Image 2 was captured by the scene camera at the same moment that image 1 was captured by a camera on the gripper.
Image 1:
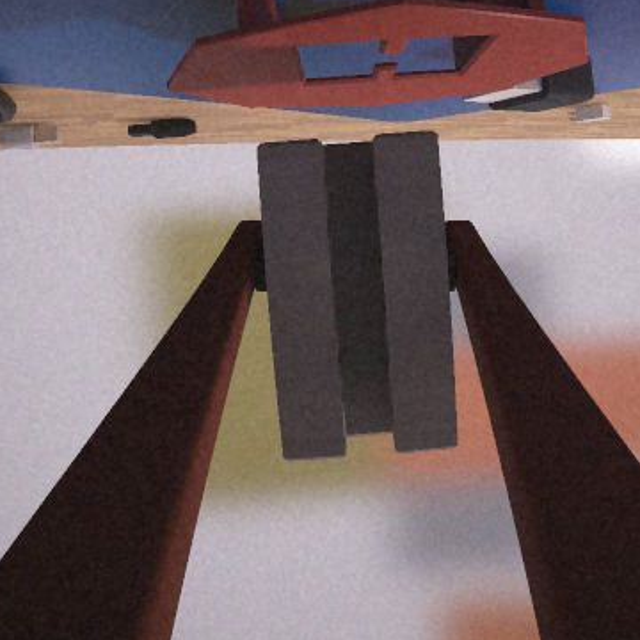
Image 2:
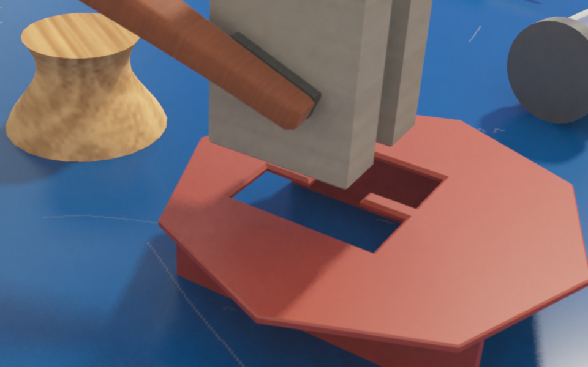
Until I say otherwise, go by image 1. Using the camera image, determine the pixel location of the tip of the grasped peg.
(347, 144)

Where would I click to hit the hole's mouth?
(389, 62)

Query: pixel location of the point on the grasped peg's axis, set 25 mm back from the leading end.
(356, 269)

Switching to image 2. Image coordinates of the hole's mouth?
(339, 185)

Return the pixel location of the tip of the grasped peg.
(314, 135)

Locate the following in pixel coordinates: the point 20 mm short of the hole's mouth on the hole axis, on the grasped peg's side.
(346, 107)

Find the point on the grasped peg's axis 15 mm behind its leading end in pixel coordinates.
(319, 71)

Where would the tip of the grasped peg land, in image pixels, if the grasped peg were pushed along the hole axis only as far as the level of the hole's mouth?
(309, 201)

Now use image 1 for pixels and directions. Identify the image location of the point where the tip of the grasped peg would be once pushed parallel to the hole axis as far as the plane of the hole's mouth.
(341, 63)

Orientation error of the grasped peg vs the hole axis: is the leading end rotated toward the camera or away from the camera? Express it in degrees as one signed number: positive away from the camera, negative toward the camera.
0

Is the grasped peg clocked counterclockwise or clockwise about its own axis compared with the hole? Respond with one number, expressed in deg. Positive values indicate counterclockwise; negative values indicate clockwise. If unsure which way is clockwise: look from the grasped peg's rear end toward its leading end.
+1

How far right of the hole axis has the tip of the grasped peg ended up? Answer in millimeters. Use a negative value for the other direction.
-10

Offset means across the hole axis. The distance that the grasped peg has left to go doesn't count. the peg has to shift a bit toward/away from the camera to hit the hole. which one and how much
away, 3 mm

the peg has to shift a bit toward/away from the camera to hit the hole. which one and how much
away, 3 mm

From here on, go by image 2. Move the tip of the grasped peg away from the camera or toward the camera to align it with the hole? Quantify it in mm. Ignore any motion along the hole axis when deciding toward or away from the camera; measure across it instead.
8 mm away
